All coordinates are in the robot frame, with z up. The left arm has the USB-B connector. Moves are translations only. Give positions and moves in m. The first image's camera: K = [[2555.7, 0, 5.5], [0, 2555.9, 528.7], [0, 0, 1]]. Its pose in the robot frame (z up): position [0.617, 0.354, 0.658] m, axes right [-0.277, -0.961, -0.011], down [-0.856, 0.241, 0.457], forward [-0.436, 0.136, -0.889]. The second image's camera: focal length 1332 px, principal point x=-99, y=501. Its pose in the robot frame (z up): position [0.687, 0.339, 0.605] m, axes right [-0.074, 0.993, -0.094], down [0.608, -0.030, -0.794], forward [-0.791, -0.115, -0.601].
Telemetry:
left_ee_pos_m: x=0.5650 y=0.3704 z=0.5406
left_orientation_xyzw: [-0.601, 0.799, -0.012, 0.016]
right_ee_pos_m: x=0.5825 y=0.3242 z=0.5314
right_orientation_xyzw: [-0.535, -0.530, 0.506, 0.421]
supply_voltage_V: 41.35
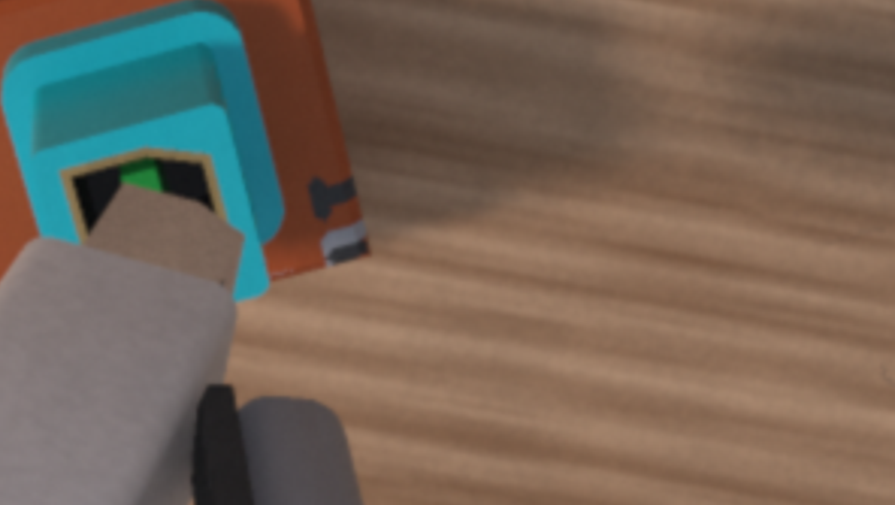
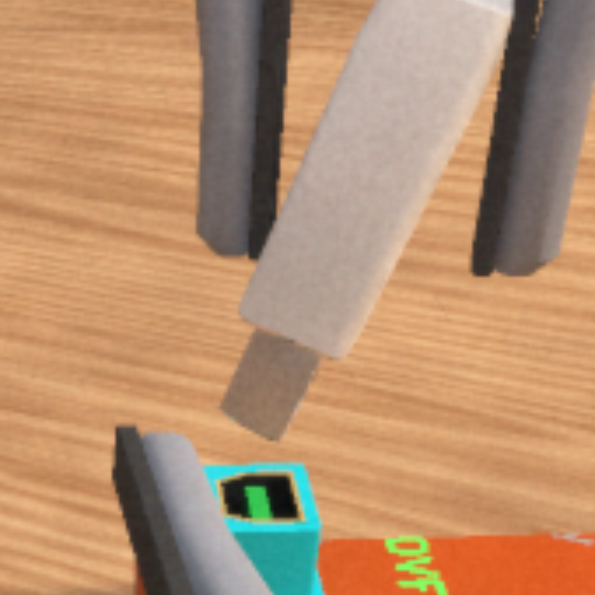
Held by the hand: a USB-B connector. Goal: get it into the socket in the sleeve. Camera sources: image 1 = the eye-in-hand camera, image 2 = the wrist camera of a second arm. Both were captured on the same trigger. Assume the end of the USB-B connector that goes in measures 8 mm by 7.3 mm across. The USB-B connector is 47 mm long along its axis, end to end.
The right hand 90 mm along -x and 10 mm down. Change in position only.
x=-0.0900 y=0.0000 z=-0.0100
